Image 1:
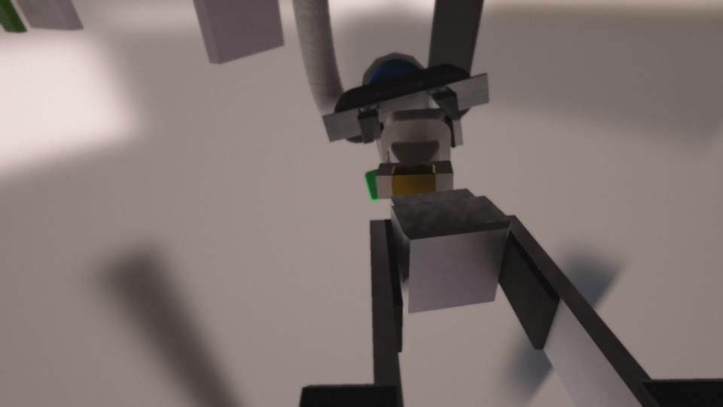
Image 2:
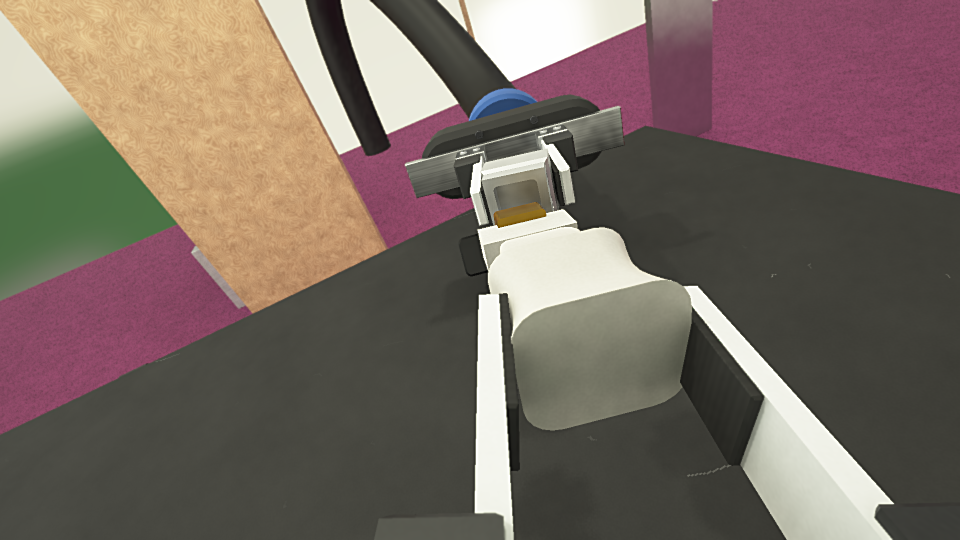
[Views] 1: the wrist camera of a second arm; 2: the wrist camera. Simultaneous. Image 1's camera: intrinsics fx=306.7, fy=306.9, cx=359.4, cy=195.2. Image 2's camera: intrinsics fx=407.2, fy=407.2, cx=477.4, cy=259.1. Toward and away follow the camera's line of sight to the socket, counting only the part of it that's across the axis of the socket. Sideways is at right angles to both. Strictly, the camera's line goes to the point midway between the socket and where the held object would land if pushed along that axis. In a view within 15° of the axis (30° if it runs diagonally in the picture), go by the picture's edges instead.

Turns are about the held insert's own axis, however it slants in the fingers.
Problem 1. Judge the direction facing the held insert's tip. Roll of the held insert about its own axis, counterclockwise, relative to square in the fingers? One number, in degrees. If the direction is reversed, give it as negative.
-8

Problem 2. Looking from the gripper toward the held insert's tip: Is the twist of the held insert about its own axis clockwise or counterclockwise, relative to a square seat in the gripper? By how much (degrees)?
Counterclockwise, 8°

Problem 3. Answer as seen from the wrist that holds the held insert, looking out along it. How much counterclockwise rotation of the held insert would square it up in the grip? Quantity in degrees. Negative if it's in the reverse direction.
-8

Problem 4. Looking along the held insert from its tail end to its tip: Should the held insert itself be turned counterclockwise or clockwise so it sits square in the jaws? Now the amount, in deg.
Clockwise, 8°
